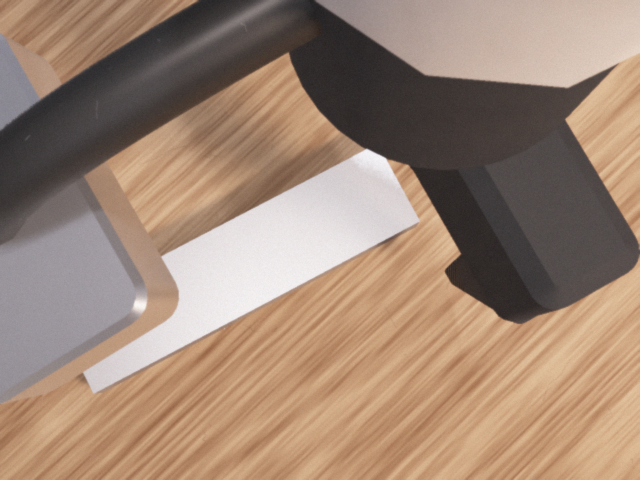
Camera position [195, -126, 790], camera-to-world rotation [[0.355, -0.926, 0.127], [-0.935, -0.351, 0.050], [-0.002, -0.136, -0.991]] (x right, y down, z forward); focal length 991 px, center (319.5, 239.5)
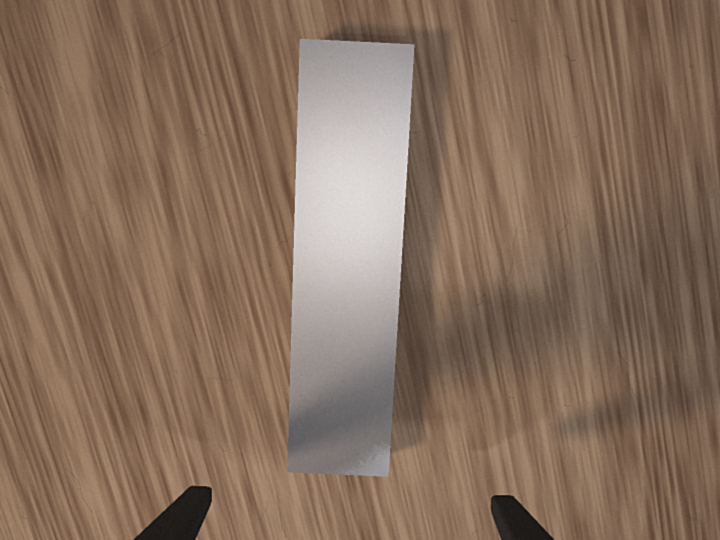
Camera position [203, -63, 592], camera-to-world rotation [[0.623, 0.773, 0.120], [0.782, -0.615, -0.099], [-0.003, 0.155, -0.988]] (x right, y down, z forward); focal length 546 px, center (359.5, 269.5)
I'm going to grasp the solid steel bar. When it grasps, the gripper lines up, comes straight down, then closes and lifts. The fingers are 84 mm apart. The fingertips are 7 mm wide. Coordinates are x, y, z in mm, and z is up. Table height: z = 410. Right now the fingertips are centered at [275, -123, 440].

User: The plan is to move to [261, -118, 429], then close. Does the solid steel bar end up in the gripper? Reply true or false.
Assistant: false

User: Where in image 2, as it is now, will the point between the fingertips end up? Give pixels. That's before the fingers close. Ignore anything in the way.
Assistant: [337, 439]

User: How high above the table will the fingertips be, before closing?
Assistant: 19 mm
